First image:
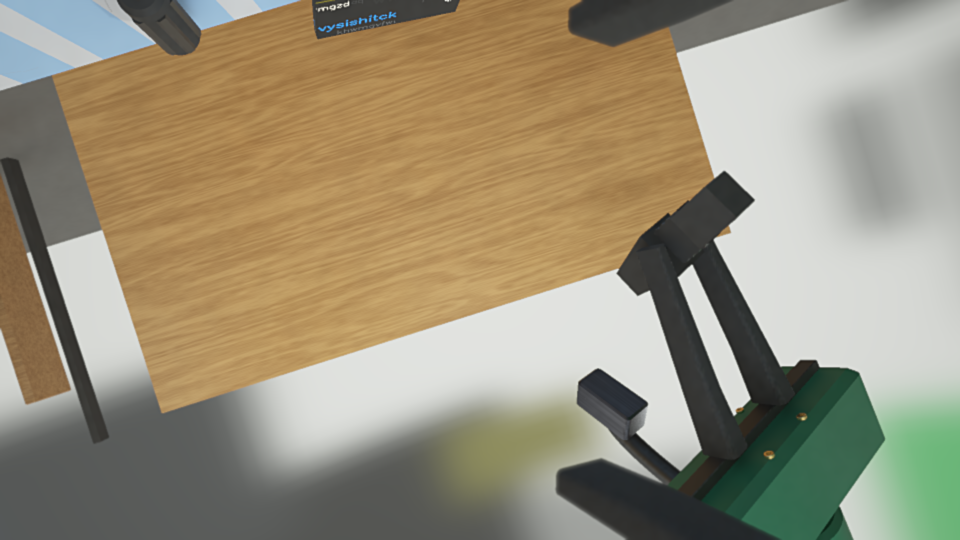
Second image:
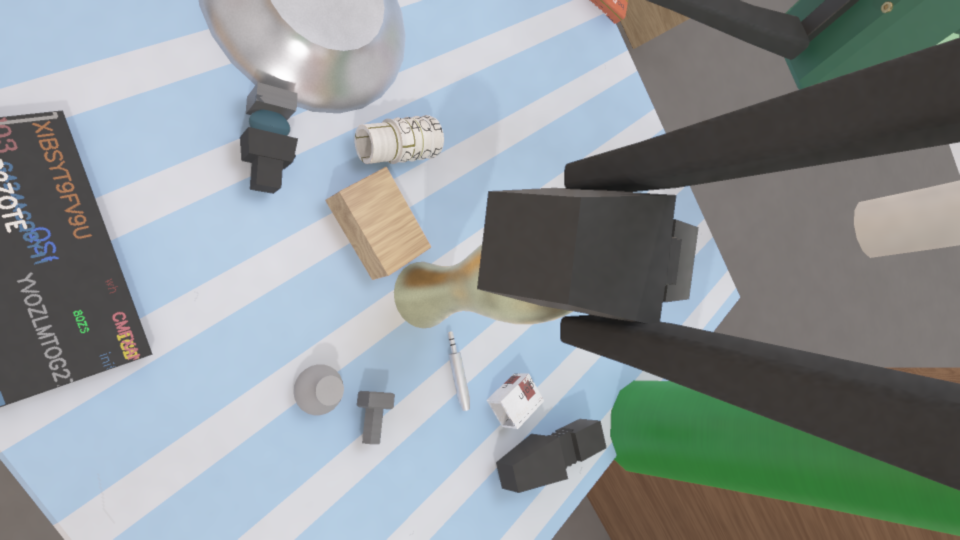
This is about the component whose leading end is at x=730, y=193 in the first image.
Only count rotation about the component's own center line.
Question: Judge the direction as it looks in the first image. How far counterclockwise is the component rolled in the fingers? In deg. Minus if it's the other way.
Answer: 5
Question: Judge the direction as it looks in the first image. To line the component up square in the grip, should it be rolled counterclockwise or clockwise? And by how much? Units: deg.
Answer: 5° clockwise
